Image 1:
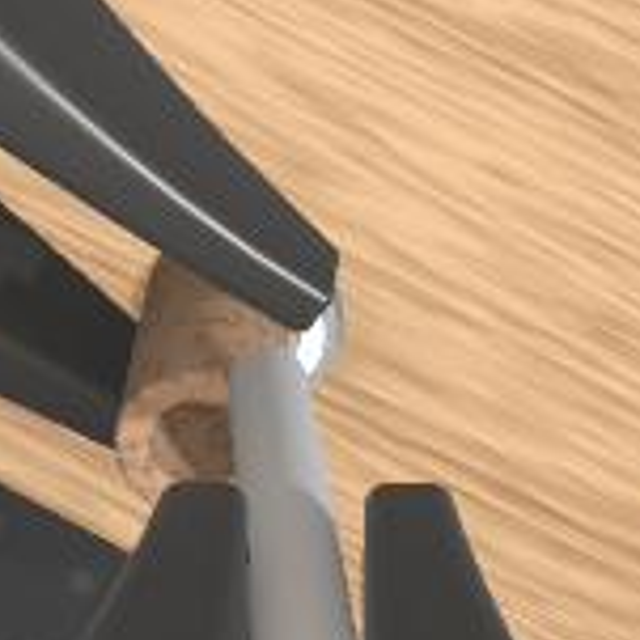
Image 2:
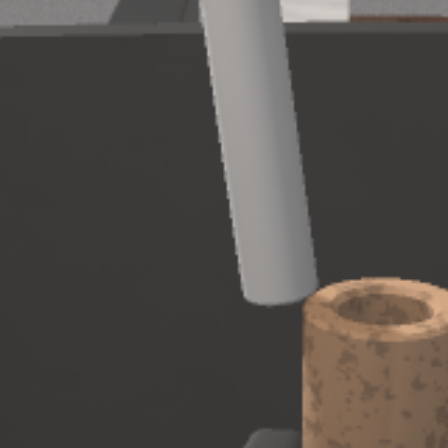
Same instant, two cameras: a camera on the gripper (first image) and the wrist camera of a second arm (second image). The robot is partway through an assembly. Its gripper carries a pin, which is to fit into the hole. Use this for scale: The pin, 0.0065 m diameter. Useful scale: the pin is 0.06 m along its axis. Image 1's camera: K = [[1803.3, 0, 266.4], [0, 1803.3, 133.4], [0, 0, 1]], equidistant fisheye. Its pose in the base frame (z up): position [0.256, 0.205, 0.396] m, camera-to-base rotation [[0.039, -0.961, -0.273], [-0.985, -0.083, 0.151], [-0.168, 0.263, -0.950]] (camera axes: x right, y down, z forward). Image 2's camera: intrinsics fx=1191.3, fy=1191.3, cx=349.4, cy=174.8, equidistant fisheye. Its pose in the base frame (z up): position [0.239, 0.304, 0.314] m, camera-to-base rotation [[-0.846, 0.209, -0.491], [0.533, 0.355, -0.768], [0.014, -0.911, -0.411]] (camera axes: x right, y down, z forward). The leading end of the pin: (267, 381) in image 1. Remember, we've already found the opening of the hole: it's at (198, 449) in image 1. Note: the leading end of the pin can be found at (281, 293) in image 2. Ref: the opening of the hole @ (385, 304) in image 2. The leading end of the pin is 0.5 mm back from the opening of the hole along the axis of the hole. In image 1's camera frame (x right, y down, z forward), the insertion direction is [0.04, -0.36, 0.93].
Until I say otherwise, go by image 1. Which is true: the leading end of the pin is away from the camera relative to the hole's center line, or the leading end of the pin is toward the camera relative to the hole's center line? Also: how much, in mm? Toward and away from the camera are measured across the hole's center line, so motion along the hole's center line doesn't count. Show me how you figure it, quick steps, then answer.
Image 1: tip at (267, 381), hole at (198, 449)
Image 2: tip at (281, 293), hole at (385, 304)
Let g be the gap along the axis, d the offset away from image 1's camera, and s the offset to the right in image 1
s ≈ 5.1 mm
In image 1 it looks -6.3 mm out along the axis: 0.52 g + 0.86 d - 0.03 s = -6.3
In image 2 it looks 0.7 mm out along the axis: 0.93 g + 0.18 d + 0.31 s = 0.7
Solving: g = 0.5 mm, d = -7.4 mm
=> 7.4 mm toward
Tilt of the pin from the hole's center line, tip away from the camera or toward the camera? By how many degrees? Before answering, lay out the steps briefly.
If it were straight, the pin would be seen about 29° from end-on
It's seen about 23° from end-on
Its back end leans 29 - 23 = 6° toward the camera, so its tip points away from the camera
=> 6° away
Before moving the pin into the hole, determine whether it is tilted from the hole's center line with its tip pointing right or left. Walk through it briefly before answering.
Tip at (267, 381)
30 mm back along its center line: (291, 554)
If it were straight, that would be at (251, 594)
The difference has a component of 35.2 px right
At about 14.98 px/mm, that's 35.2 / 14.98 = 2.3 mm
Its back end leans asin(2.3 / 30) = 4° that way, so its tip points left
=> Left
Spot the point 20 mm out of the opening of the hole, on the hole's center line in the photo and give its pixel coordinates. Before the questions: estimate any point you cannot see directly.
(179, 586)
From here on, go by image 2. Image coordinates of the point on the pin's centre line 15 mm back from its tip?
(257, 125)
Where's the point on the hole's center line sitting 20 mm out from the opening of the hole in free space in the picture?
(391, 75)
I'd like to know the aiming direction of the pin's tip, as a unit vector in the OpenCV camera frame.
[0.12, 0.96, 0.24]
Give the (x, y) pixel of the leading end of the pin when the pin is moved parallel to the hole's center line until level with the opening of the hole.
(281, 299)
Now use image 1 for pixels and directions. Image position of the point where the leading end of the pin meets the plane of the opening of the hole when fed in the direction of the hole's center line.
(267, 378)
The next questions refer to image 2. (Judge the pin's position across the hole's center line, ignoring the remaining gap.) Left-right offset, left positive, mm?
9.0 mm
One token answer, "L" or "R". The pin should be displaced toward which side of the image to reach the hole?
R
